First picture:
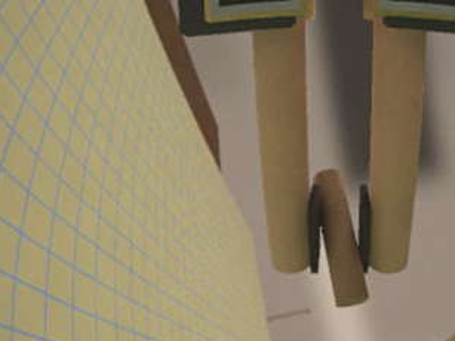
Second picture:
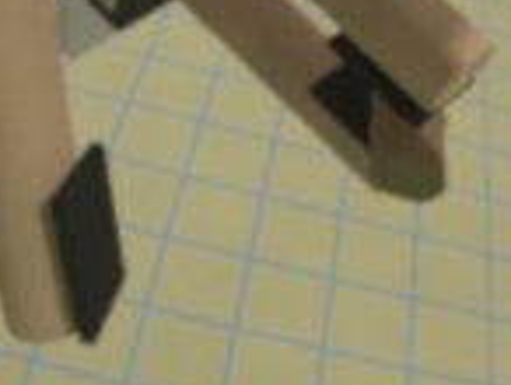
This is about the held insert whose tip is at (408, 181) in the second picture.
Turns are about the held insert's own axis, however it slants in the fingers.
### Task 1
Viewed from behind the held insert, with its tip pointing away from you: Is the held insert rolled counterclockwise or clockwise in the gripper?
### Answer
counterclockwise
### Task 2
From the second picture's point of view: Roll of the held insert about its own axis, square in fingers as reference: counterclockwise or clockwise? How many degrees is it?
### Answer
clockwise, 10°
